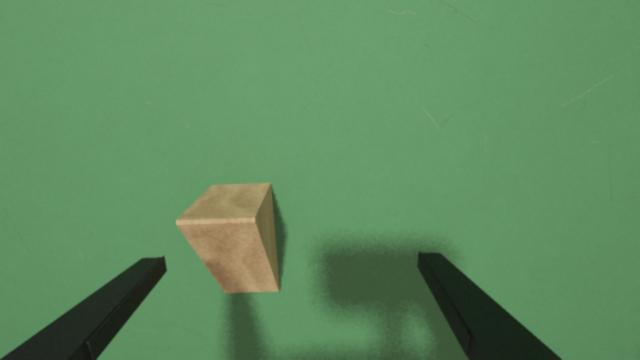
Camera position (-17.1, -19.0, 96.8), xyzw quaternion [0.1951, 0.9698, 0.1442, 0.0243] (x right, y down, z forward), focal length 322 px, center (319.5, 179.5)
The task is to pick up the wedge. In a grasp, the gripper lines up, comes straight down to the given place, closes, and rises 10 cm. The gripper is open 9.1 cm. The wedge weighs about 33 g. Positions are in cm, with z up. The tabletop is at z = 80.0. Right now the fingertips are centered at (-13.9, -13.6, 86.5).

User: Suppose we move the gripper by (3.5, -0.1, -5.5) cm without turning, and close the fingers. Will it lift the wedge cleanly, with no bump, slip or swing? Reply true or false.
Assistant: true

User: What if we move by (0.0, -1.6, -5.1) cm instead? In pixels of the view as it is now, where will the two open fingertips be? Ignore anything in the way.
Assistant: (195, 181) and (377, 178)
